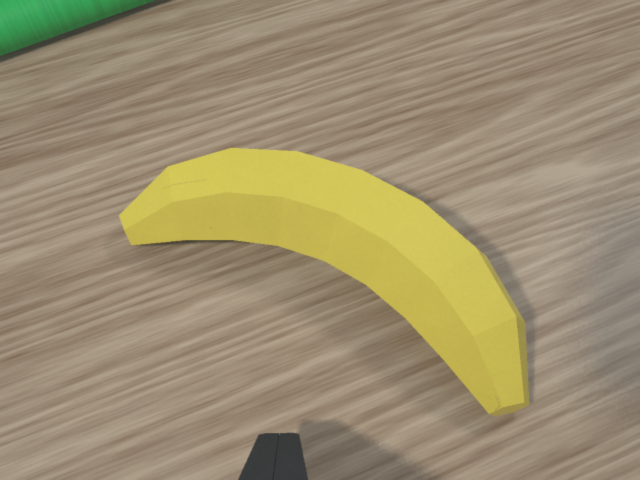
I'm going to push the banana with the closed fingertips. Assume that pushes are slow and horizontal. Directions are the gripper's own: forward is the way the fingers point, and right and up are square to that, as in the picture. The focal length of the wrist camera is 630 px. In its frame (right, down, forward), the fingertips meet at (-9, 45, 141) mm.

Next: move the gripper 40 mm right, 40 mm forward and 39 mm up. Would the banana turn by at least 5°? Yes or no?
Yes

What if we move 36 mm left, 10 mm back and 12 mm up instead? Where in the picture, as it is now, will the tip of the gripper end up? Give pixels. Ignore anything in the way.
(99, 423)
